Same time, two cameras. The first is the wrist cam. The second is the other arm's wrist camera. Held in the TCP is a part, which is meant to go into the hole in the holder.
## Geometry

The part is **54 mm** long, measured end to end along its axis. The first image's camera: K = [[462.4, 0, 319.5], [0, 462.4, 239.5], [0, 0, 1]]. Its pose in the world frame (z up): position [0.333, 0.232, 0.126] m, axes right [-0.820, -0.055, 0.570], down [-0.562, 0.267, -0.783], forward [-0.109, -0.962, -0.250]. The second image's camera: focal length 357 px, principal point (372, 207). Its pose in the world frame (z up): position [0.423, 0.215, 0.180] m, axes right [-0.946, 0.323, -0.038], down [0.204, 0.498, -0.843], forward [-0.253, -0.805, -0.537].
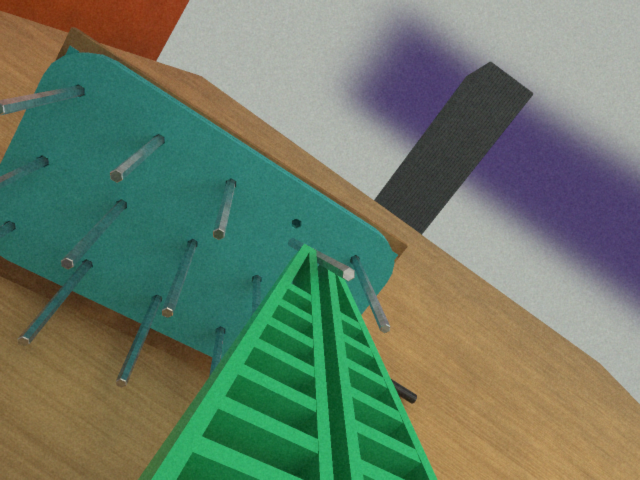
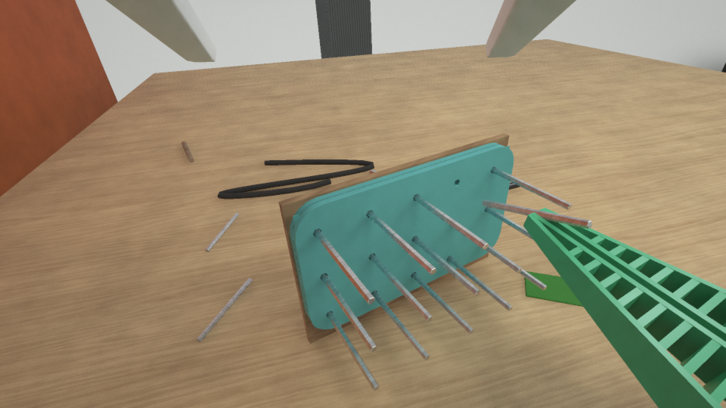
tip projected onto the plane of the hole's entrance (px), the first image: (288, 218)
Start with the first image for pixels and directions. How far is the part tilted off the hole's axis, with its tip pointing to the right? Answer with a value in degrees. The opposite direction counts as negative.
-12.2
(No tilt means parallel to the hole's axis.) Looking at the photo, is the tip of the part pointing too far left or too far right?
It's pointing too far left.
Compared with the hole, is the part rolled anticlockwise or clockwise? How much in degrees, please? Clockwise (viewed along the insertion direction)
Unclear from this view: somewhere between 25.0° clockwise and 4.0° anticlockwise. I'd look again from closer, or from another side.
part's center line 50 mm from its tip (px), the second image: (579, 222)
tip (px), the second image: (483, 202)
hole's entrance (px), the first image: (296, 223)
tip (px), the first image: (292, 242)
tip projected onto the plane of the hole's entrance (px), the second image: (452, 184)
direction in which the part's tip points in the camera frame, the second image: [-0.48, -0.17, 0.86]
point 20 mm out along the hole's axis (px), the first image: (299, 244)
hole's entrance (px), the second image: (457, 182)
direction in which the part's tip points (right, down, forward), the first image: [-0.29, -0.12, 0.95]
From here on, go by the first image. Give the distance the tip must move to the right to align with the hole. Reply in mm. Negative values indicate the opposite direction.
2
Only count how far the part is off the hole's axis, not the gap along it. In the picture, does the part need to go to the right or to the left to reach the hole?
It needs to go to the right.
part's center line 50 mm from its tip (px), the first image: (342, 270)
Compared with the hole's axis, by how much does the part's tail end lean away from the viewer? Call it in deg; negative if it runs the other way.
-12.9
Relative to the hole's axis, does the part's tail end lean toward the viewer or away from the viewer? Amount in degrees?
toward, 12.9°
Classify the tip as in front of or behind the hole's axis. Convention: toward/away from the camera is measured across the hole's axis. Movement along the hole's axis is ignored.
in front
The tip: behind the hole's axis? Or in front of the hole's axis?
in front
